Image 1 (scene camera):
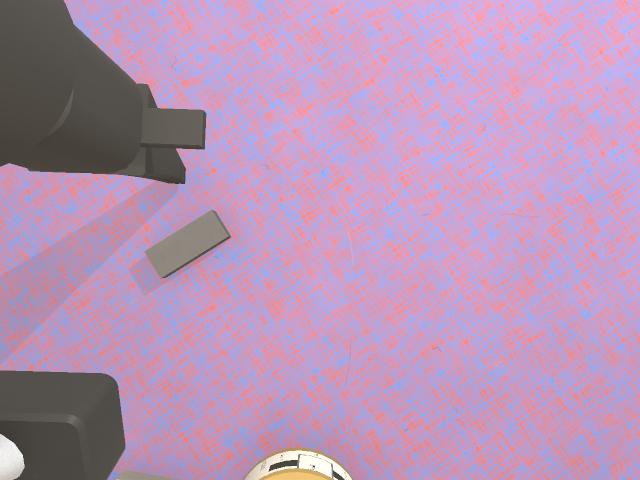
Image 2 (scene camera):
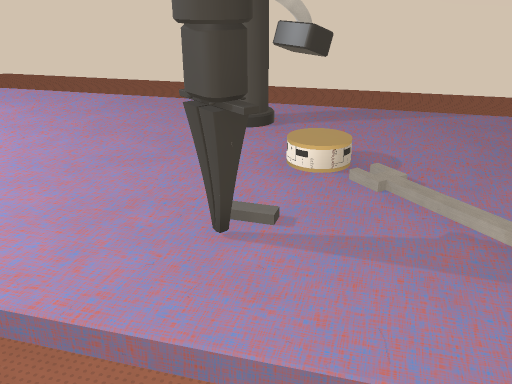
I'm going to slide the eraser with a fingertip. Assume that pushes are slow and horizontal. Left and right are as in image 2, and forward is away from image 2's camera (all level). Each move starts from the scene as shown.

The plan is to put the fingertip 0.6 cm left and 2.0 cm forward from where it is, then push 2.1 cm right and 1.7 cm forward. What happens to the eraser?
It slides, and turns clockwise by about 20° (seen from above).

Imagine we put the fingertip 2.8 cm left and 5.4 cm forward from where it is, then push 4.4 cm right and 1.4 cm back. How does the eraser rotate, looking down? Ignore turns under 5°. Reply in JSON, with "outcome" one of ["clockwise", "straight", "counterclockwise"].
{"outcome": "straight"}

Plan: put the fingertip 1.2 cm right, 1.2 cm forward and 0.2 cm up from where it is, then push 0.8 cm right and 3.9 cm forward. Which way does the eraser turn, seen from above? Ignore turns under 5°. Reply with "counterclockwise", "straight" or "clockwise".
clockwise
